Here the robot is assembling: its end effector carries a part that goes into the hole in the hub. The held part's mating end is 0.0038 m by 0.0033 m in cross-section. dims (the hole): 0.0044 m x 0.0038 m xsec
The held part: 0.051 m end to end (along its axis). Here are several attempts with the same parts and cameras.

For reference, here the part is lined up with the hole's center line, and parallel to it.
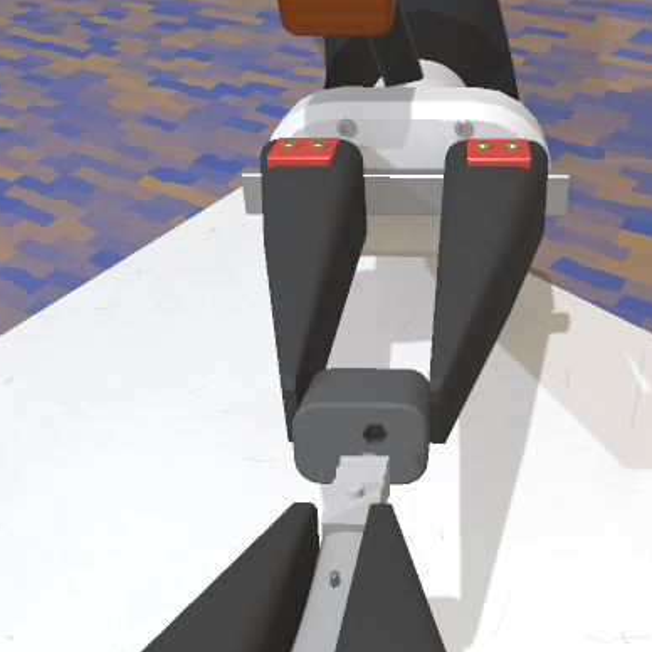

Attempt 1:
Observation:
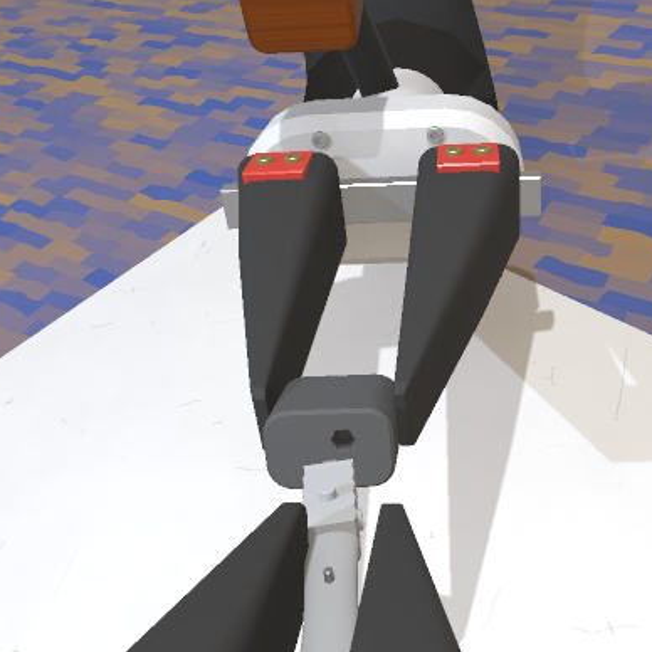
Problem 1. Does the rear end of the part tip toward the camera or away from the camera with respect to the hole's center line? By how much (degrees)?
toward, 6 degrees
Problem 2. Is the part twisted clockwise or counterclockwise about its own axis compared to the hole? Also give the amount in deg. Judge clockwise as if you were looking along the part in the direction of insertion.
counterclockwise, 2 degrees
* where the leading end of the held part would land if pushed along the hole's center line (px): [343, 431]
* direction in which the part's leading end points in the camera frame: [-0.15, -0.22, 0.96]

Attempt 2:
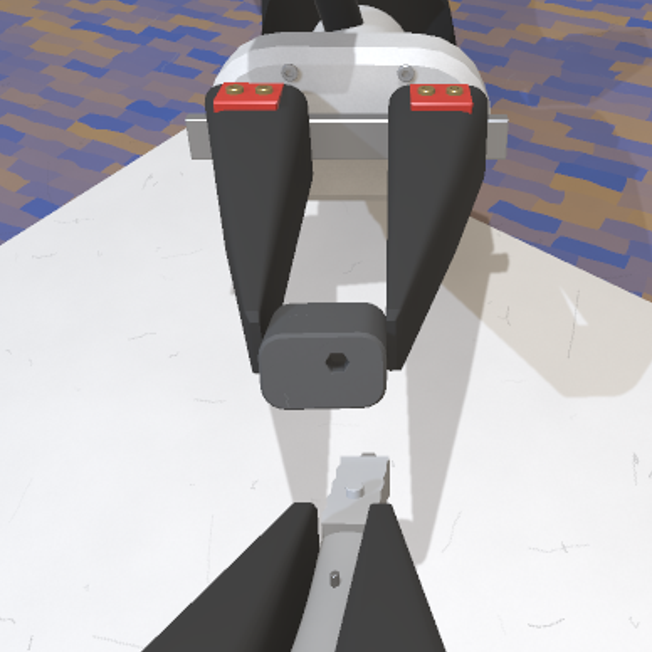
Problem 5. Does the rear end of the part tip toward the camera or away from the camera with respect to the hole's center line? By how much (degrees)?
toward, 3 degrees
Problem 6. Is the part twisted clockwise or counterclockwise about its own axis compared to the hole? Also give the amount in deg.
0 degrees
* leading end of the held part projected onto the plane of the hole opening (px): [372, 396]
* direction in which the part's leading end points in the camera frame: [0.01, -0.27, 0.96]

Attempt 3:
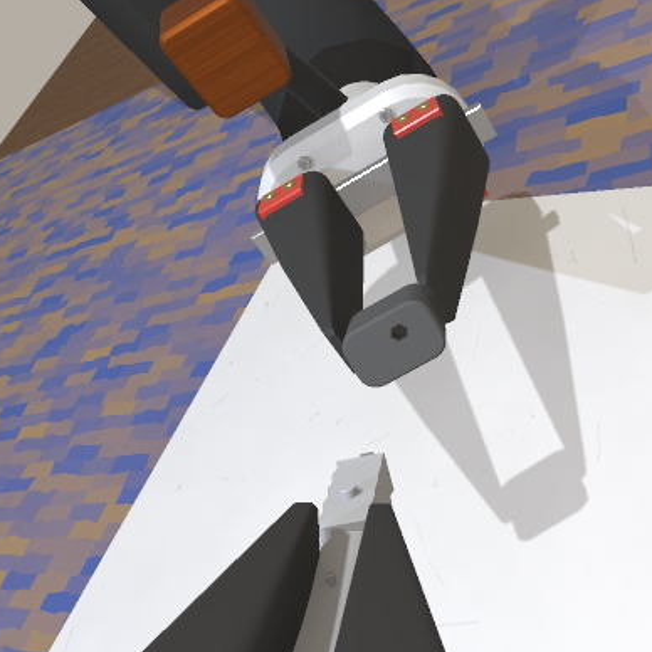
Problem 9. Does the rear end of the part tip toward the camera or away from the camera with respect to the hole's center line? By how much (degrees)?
away, 1 degree
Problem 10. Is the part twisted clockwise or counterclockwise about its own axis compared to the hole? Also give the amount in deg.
clockwise, 17 degrees
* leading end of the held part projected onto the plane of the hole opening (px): [390, 338]
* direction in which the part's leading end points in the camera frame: [0.01, -0.27, 0.96]

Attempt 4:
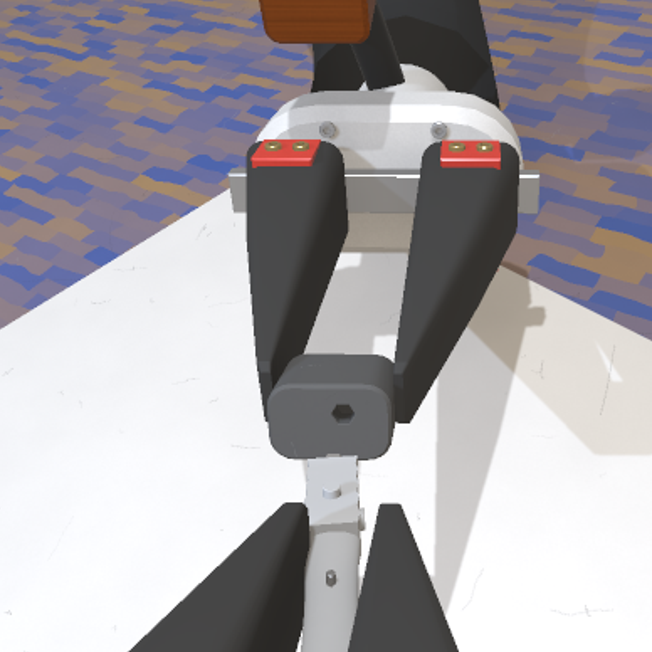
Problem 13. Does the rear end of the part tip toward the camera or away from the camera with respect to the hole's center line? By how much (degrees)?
toward, 3 degrees
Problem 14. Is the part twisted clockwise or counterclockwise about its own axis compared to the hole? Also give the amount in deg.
0 degrees
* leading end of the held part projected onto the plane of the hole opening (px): [352, 406]
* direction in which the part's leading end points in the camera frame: [-0.14, -0.26, 0.95]

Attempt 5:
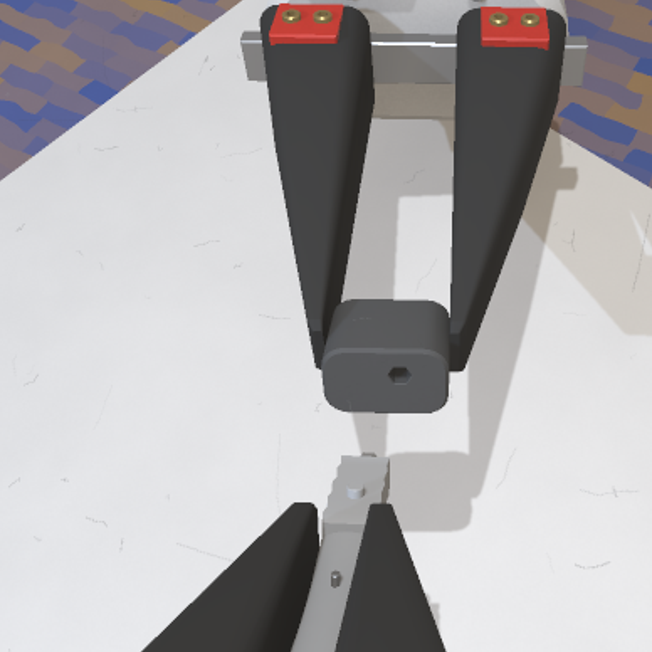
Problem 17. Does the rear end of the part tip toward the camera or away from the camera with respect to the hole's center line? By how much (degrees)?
toward, 17 degrees
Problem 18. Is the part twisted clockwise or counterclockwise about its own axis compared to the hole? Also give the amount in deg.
clockwise, 1 degree
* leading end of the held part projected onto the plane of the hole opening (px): [380, 376]
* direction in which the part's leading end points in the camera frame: [0.01, -0.27, 0.96]
